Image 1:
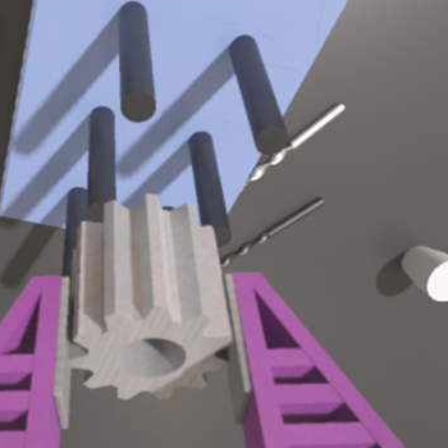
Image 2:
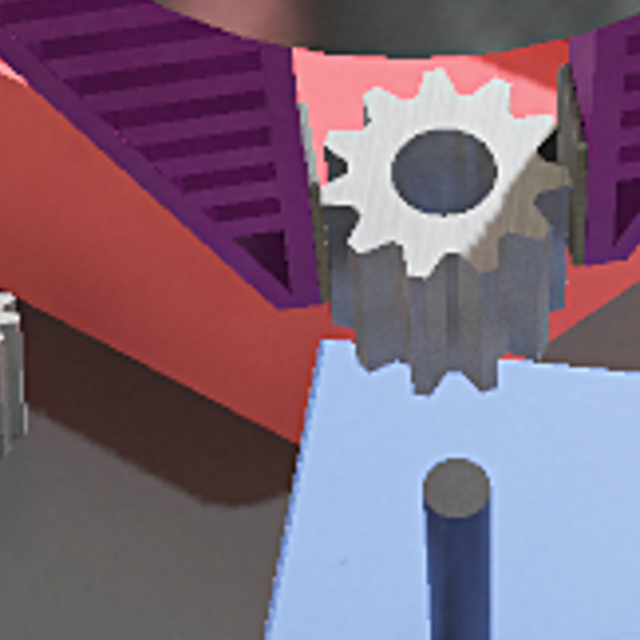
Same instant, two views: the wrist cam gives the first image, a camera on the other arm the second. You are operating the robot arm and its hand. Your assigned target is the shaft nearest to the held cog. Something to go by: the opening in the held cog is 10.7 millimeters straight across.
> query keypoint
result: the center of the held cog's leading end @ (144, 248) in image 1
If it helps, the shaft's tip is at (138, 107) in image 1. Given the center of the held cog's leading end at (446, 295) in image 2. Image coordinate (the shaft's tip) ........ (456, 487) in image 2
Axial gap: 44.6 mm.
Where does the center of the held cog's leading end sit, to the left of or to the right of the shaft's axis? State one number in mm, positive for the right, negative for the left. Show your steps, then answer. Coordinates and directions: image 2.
Leading end at (446, 295), shaft at (456, 487)
Gap along the axis ≈ 44.6 mm
Pushed straight on, it lands at (453, 491)
Its miss has a component of 3.1 px to the left
Scale that way ≈ 8.25 px/mm
Offset = 3.1 / 8.25 = 0.4 mm
Final answer: -0.4

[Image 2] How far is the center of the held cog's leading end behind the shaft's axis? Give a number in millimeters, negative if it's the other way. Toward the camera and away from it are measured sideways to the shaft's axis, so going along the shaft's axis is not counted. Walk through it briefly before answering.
Image 2: leading end at (446, 295), shaft at (456, 487)
Image 1: leading end at (144, 248), shaft at (138, 107)
Let g be the gap along the axis, d the offset away from image 2's camera, and s the offset to the right in image 2
s ≈ -0.4 mm
In image 2 it looks 20.6 mm out along the axis: 0.47 g + 0.88 d = 20.6
In image 1 it looks 24.2 mm out along the axis: 0.53 g - 0.83 d + 0.16 s = 24.2
Solving: g = 44.9 mm, d = -0.6 mm
Final answer: -0.6
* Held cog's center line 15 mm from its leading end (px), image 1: (148, 314)
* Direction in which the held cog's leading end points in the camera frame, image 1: [-0.04, -0.75, 0.66]
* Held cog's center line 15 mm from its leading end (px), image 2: (445, 218)
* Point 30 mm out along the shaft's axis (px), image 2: (452, 360)
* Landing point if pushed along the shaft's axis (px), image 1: (136, 109)
